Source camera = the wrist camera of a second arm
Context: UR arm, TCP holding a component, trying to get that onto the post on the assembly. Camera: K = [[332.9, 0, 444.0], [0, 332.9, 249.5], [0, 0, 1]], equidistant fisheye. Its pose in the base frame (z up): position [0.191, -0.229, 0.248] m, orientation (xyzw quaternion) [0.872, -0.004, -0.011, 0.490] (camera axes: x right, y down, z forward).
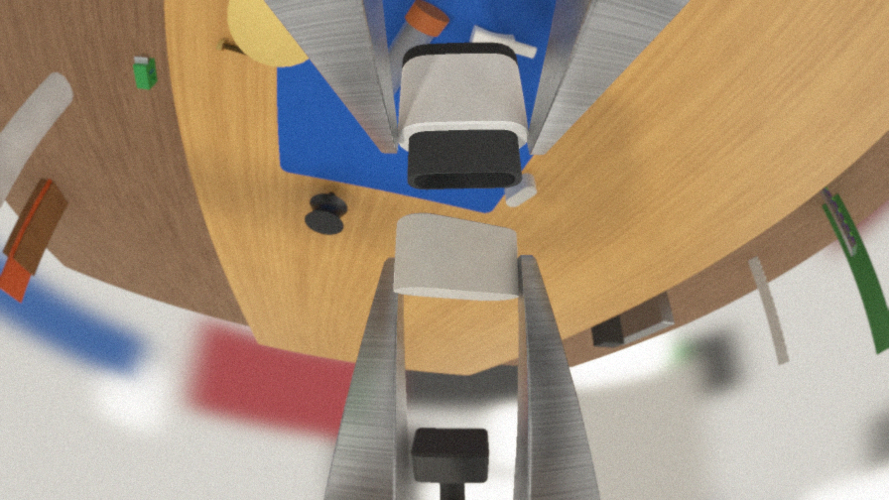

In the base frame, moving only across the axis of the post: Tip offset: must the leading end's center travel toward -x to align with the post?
no
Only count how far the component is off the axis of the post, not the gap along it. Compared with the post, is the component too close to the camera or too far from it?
Too far
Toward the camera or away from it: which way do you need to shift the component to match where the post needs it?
Toward
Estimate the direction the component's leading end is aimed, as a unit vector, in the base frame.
[0.01, 0.27, -0.96]
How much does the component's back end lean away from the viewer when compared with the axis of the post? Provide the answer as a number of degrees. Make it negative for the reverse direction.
-2
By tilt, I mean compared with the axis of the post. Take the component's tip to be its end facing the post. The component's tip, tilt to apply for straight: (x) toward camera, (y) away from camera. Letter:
x
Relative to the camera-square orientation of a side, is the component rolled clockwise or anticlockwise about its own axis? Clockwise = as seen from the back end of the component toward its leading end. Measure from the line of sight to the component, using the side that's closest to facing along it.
clockwise
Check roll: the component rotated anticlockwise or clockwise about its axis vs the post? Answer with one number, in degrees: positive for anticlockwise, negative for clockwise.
-28
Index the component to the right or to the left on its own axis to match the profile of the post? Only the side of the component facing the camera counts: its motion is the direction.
left
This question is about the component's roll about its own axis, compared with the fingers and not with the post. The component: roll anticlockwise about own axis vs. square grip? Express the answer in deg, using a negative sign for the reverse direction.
-28
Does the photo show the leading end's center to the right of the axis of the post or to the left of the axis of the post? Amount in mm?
left, 2.0 mm
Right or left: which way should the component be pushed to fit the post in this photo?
It should be pushed to the right.
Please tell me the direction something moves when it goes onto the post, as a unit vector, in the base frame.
[-0.02, 0.31, -0.95]
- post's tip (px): [464, 180]
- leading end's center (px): [459, 229]
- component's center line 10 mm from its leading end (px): [459, 261]
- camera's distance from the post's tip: 9.6 cm
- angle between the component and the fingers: 3°
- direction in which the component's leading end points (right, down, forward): [0.02, -0.96, 0.27]
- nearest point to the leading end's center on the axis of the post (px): [466, 219]
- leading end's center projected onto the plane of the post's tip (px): [458, 193]
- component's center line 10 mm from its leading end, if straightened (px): [460, 261]
